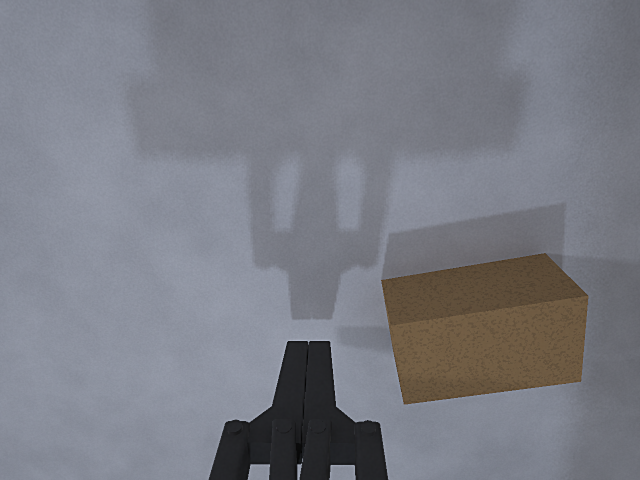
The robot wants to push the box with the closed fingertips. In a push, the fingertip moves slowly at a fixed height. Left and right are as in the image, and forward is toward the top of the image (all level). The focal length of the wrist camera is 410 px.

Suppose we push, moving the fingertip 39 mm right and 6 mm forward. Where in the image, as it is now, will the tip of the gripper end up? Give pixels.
[406, 341]

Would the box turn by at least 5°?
No

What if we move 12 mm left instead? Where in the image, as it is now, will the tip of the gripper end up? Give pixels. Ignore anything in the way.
[279, 350]

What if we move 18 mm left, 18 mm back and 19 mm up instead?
[259, 421]
